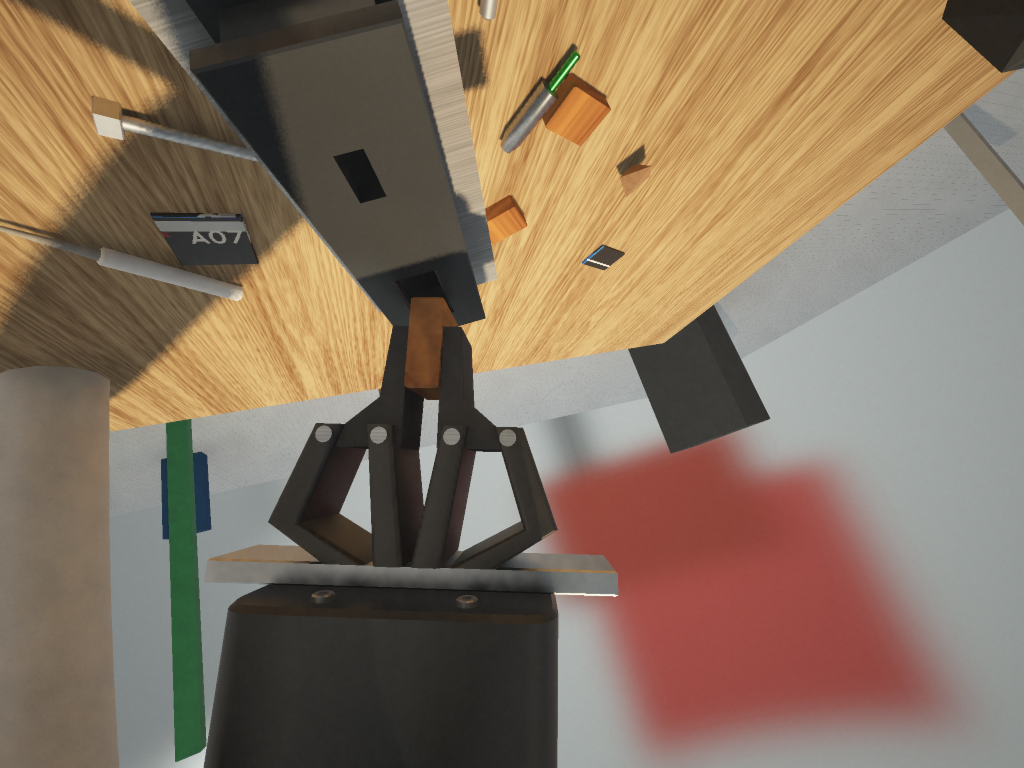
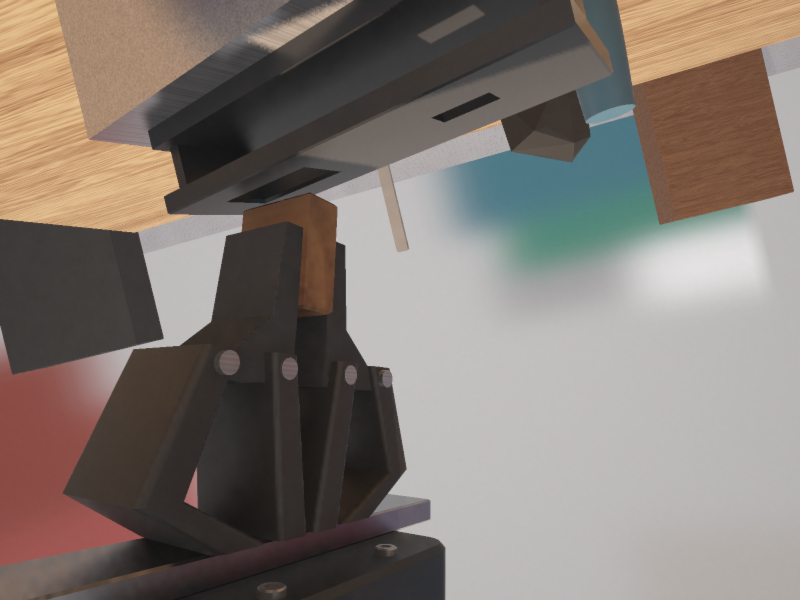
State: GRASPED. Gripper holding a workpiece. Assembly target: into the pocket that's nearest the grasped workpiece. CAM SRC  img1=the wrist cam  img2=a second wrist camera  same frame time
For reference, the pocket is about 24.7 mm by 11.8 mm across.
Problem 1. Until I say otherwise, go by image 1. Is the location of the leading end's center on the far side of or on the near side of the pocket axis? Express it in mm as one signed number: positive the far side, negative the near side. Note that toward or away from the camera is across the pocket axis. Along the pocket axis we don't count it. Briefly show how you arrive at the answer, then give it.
Image 1: leading end at (436, 310), pocket at (426, 298)
Image 2: leading end at (289, 206), pocket at (283, 187)
Let g be the gap along the axis, d the offset away from image 1's camera, and s the offset to the right in image 1
s ≈ 2.3 mm
In image 1 it looks 4.3 mm out along the axis: 0.85 g + 0.53 d - 0.01 s = 4.3
In image 2 it looks 0.5 mm across the axis (right is positive): -0.82 d + 0.57 s = 0.5
Solving: g = 4.5 mm, d = 1.0 mm
Final answer: 1.0
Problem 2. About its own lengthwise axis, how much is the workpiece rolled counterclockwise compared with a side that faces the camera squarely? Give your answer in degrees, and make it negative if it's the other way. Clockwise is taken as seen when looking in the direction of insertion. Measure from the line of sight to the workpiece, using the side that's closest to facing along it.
15
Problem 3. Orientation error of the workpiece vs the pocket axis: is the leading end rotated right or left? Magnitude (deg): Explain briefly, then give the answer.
Leading end at (436, 310)
20 mm back along its center line: (432, 371)
If it were straight, that would be at (451, 366)
The difference has a component of 19.5 px left
At about 3.3 px/mm, that's 19.5 / 3.3 = 5.9 mm
Its back end leans asin(5.9 / 20) = 17° that way, so its leading end points right
Final answer: 17 degrees right
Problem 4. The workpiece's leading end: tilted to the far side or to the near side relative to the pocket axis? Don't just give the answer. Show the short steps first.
If it were straight, the workpiece would be seen about 60° from end-on
It's seen about 69° from end-on
Its back end leans 69 - 60 = 9° to the far side, so its leading end points to the near side
Final answer: Near side
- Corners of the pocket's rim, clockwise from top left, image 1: (395, 283), (434, 272), (451, 311), (419, 320)
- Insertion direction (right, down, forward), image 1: [-0.29, -0.91, 0.30]
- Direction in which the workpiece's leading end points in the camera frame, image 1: [0.02, -0.98, 0.20]
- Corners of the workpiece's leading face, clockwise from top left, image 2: (247, 209), (310, 192), (333, 204), (272, 219)
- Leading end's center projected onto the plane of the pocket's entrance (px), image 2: (285, 189)
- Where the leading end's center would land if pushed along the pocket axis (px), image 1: (433, 298)
